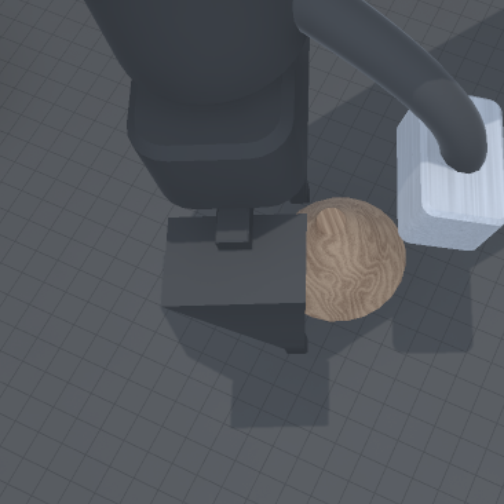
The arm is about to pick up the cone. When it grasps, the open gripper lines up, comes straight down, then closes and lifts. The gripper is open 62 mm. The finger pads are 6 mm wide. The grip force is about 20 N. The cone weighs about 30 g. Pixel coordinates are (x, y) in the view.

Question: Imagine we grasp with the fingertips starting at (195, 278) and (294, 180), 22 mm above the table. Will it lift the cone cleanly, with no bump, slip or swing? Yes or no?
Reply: No
